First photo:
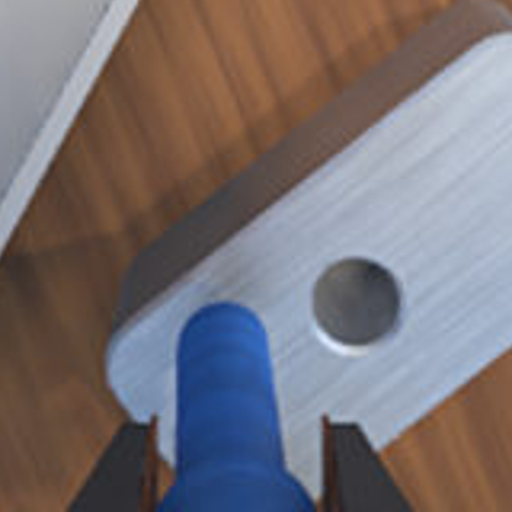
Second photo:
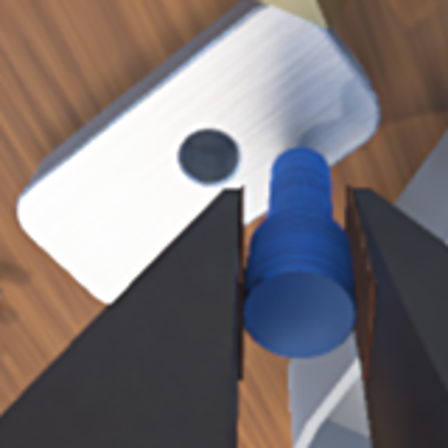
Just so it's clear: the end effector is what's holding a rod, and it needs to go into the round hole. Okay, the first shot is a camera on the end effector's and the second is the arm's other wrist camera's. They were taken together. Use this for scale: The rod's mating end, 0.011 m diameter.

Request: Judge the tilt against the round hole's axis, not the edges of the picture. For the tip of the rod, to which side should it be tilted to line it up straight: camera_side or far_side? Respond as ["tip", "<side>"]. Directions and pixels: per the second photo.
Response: ["tip", "far_side"]

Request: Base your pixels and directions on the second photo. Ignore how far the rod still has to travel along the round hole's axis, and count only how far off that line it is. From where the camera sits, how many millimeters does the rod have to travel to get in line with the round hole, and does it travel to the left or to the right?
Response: 17.0 mm, to the left

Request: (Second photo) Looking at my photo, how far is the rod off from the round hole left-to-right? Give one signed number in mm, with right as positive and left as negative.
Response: +17.0 mm

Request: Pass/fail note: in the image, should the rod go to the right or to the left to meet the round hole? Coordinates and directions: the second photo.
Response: To the left

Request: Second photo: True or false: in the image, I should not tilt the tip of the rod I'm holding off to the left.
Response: False

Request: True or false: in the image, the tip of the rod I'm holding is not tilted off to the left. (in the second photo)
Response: True

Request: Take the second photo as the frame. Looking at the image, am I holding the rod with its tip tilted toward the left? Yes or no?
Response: No
